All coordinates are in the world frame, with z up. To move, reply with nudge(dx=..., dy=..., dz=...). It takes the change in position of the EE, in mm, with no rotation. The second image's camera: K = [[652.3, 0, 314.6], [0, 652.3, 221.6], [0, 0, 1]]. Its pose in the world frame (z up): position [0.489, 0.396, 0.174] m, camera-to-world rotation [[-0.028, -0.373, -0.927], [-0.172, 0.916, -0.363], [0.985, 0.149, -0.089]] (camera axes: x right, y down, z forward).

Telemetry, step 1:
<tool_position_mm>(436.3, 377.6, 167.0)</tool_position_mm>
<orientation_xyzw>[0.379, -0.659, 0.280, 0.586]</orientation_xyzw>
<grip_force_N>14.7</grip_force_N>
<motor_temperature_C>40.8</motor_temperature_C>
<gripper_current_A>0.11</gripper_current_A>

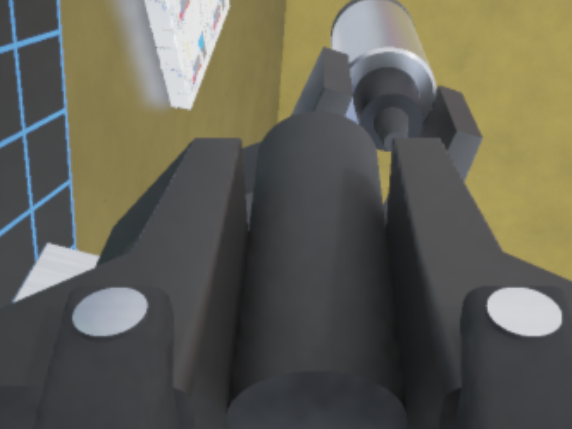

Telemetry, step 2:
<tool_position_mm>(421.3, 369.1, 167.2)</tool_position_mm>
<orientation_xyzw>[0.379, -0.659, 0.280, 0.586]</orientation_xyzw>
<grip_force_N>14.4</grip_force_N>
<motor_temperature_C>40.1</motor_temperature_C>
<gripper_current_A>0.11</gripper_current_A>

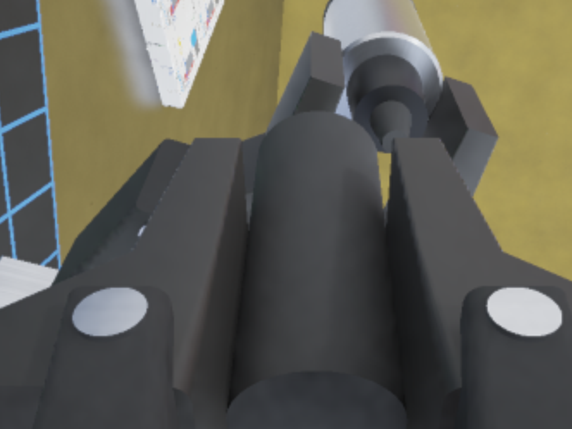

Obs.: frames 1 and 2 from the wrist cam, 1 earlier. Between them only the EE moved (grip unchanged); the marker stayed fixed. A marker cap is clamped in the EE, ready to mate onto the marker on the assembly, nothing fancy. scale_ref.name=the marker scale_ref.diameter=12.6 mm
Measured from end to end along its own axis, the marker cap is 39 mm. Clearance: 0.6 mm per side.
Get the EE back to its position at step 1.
nudge(dx=15.0, dy=8.5, dz=-0.2)

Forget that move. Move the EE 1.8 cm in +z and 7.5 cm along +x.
nudge(dx=75.0, dy=0.0, dz=18.0)

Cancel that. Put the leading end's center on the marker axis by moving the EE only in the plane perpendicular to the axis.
nudge(dx=-1.2, dy=-1.3, dz=11.0)
